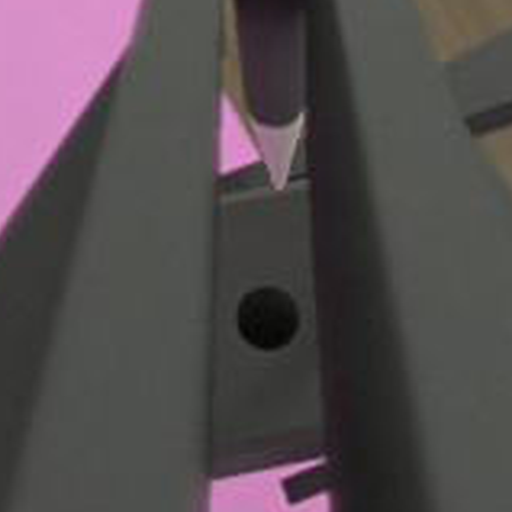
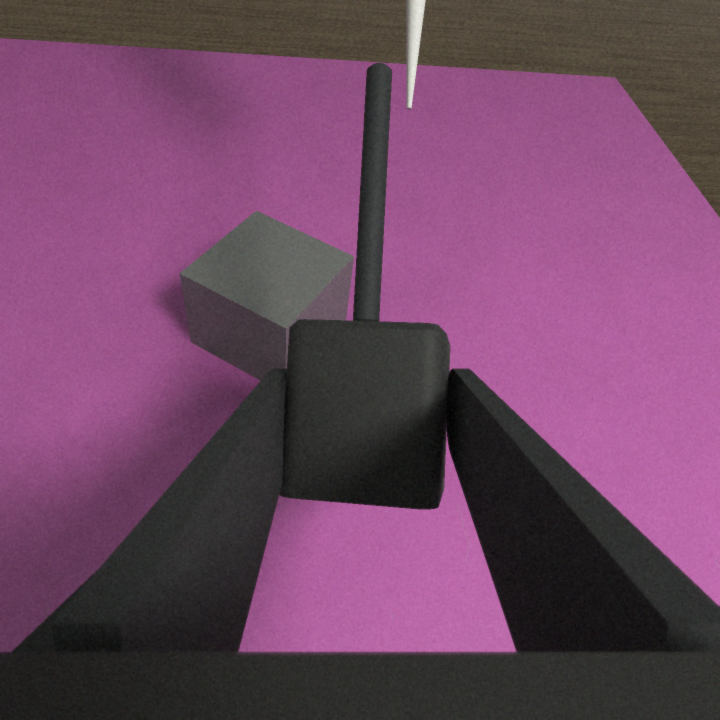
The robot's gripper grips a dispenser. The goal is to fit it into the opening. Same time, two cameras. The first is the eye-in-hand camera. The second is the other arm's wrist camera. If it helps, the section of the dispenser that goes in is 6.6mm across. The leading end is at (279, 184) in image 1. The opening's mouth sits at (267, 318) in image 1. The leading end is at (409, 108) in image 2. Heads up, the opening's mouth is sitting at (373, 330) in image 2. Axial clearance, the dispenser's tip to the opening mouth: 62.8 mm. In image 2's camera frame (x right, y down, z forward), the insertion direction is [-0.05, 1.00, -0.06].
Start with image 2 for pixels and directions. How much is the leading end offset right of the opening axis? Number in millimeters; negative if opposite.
6.7
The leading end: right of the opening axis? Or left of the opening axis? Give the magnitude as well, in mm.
6.7 mm right
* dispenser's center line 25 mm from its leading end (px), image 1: (277, 136)
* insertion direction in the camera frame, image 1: [-0.01, 0.36, 0.93]
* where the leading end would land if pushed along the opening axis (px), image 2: (397, 330)
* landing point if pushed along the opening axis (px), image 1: (268, 271)
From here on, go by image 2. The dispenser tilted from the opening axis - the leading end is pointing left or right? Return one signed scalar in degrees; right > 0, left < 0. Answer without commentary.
-1
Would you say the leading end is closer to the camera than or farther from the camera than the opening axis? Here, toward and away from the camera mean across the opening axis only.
closer
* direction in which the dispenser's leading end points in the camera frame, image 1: [0.03, 0.36, 0.93]
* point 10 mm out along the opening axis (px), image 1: (269, 308)
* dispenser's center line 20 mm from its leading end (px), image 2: (413, 41)
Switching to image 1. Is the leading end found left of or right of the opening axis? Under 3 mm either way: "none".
none
